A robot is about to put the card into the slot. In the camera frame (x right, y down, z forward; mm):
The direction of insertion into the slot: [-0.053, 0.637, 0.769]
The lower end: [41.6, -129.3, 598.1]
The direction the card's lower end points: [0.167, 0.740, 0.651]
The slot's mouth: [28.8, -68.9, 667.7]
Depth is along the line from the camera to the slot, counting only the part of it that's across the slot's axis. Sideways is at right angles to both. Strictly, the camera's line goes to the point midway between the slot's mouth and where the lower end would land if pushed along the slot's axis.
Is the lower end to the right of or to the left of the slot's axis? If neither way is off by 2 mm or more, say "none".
right
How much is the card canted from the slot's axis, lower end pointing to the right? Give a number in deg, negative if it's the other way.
14
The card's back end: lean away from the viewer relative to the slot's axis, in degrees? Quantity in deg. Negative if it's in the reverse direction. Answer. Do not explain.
8
